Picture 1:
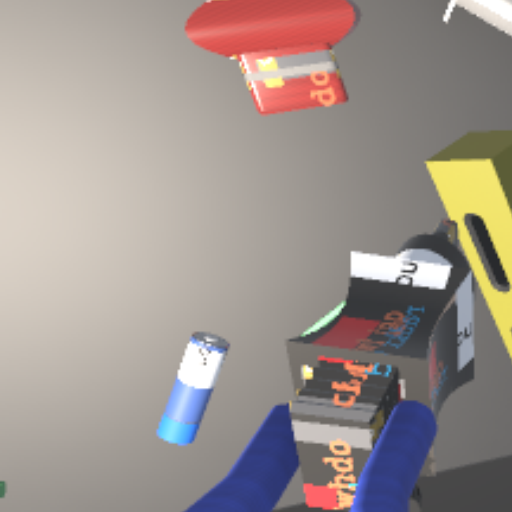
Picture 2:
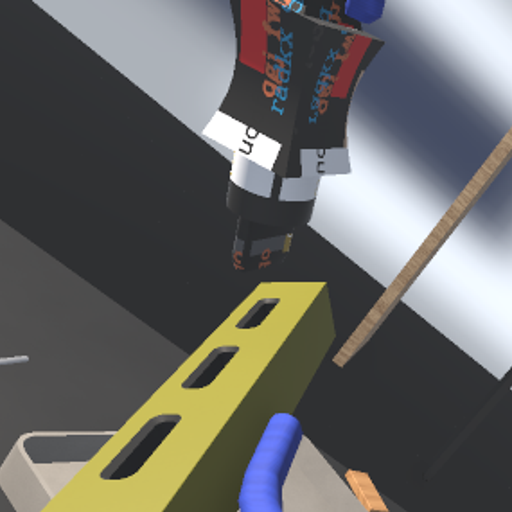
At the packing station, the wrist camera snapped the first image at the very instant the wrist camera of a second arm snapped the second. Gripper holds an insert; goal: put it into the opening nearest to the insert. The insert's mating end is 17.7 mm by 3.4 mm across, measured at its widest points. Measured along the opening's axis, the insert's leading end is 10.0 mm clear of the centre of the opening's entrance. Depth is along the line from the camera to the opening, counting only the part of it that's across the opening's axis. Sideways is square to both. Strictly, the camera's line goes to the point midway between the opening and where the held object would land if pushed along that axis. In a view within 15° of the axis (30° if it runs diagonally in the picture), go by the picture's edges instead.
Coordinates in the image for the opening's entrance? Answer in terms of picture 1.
(487, 253)

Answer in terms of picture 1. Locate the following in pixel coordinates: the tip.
(451, 252)

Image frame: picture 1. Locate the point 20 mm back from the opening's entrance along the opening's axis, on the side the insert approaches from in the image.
(432, 300)

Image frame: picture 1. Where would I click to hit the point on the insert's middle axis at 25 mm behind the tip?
(418, 313)

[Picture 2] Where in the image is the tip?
(259, 264)

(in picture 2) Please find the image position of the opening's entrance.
(258, 312)

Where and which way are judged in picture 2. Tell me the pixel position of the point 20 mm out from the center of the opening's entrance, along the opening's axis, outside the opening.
(239, 229)

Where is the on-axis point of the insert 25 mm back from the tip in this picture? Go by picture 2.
(279, 163)

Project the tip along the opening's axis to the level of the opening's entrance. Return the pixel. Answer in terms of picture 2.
(268, 303)

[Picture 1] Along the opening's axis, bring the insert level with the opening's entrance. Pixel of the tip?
(478, 230)

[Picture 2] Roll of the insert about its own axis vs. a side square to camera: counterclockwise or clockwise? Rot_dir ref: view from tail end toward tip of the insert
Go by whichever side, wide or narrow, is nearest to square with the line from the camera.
clockwise

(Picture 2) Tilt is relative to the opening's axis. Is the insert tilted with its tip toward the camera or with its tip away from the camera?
It's tilted 9.5° with its tip away from the camera.

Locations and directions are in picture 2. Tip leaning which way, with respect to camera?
Away from the camera.

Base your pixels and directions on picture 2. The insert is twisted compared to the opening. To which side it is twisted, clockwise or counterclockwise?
Clockwise

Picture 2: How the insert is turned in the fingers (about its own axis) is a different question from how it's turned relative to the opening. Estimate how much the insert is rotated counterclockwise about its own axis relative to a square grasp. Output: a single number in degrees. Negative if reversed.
-10.4

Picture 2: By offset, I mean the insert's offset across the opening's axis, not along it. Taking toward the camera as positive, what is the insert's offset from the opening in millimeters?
-5 mm
